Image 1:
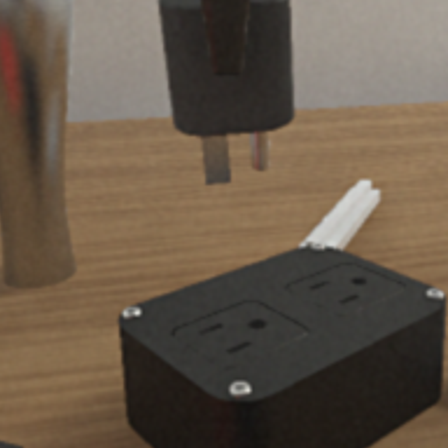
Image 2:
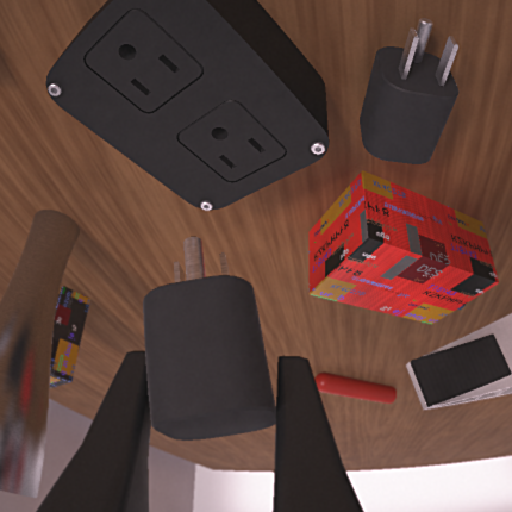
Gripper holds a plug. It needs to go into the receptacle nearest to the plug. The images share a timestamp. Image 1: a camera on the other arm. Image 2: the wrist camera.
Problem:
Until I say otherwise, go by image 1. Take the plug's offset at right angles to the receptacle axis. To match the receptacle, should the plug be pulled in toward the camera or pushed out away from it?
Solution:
Pulled in

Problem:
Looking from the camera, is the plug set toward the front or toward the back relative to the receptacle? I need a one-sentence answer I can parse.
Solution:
It is set toward the back.

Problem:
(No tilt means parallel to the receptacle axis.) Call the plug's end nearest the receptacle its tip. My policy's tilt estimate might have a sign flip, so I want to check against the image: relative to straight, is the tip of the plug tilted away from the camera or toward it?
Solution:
The tip is tilted away from the camera.

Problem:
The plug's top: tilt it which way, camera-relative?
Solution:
Away from the camera.

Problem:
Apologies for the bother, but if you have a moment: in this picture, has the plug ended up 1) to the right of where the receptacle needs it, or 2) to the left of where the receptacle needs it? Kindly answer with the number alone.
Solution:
1

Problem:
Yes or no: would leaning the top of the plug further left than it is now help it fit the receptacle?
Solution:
no

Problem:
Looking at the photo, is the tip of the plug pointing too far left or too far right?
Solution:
It's pointing too far right.

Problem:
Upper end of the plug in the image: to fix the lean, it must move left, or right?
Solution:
right

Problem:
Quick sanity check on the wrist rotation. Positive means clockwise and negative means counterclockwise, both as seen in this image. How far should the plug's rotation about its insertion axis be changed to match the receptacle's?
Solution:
-35°
